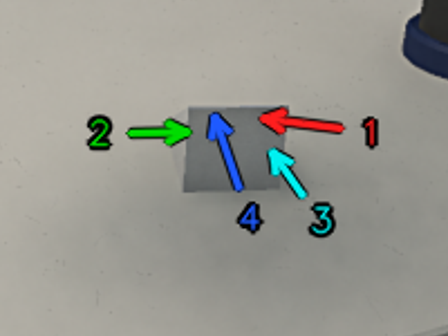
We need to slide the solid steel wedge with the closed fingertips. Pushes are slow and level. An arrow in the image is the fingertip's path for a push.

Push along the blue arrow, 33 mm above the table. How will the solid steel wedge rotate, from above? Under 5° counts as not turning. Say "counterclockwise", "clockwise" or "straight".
clockwise
